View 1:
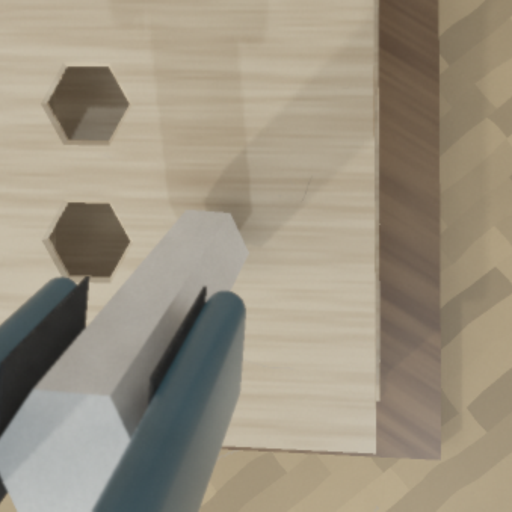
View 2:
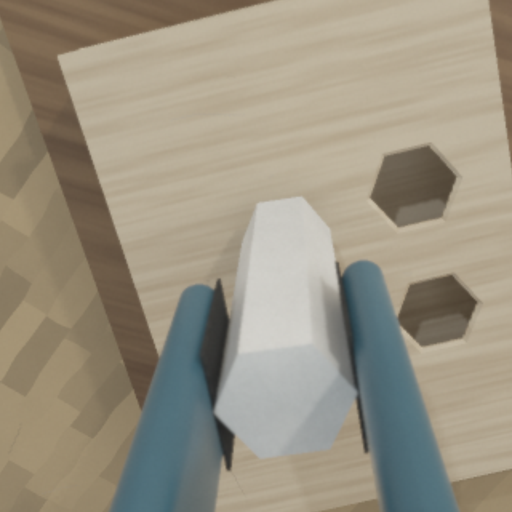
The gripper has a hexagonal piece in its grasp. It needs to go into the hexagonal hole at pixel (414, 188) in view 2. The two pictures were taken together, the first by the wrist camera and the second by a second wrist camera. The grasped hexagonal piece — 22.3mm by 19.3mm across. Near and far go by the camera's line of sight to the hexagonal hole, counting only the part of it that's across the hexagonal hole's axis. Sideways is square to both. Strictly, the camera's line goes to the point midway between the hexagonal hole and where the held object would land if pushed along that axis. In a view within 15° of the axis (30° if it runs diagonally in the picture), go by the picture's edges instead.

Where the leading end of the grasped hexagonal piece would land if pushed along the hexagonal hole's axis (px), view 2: (284, 226)
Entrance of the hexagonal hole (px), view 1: (87, 241)
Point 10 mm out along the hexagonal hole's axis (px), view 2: (423, 200)
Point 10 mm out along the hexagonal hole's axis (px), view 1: (66, 259)
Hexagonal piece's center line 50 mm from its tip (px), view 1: (120, 378)
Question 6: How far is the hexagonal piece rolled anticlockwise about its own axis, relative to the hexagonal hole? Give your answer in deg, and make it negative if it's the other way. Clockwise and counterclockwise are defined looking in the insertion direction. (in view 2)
-4
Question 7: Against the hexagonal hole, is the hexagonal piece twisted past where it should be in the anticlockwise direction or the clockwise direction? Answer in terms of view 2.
clockwise
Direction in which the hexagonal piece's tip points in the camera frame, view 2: [0.00, -0.33, 0.95]
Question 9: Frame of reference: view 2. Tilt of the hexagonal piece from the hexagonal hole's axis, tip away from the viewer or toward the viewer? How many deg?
Toward, 1 deg
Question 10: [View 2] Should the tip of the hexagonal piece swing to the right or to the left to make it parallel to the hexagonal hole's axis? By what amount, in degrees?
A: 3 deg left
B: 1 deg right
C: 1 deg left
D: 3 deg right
A
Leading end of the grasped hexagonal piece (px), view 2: (285, 235)
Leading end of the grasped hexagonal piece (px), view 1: (205, 249)
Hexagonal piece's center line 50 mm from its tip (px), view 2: (285, 340)
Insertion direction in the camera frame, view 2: [-0.04, -0.30, 0.95]
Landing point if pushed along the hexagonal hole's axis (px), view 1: (214, 237)
